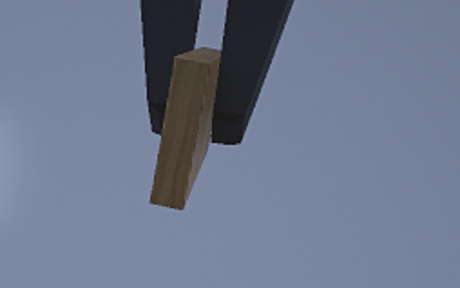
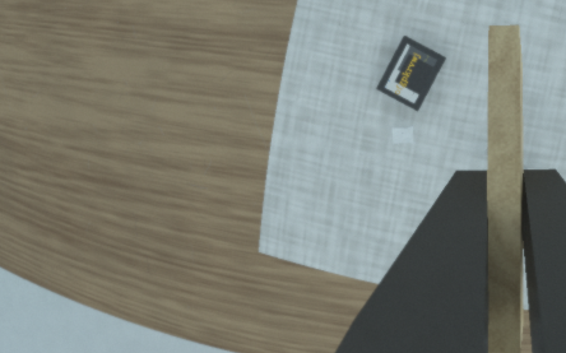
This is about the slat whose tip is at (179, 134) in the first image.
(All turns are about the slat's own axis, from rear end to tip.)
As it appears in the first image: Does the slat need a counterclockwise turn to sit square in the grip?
yes
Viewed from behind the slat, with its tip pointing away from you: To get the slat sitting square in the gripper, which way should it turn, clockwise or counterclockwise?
clockwise
